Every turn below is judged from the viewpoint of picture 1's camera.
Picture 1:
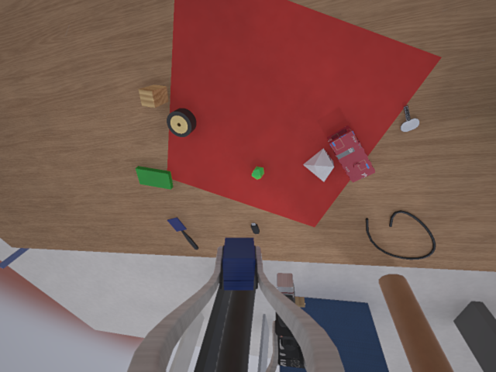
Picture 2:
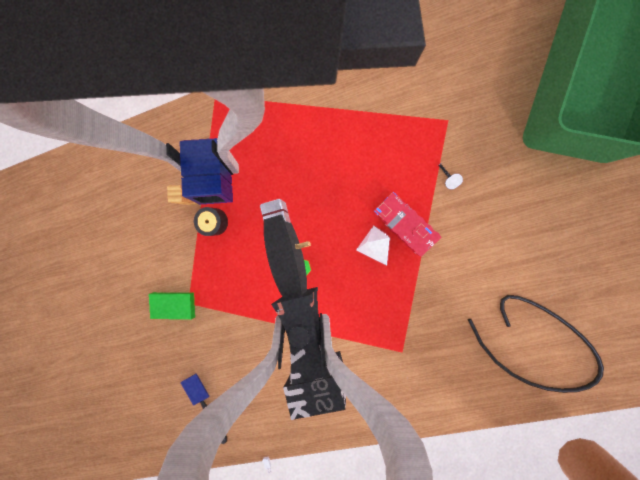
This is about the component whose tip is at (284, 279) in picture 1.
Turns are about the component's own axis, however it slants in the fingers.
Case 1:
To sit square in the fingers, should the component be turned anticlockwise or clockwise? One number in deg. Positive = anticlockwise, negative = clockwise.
11
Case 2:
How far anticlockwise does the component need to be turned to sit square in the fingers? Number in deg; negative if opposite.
11
